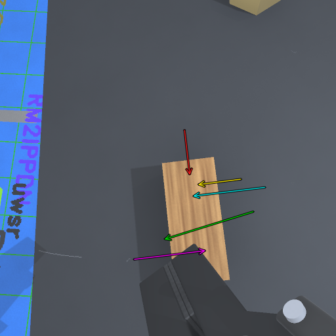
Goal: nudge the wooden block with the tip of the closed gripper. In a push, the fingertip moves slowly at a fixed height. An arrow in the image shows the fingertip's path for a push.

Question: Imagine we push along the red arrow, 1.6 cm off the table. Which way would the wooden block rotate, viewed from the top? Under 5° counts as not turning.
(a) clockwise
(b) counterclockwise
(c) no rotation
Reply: c
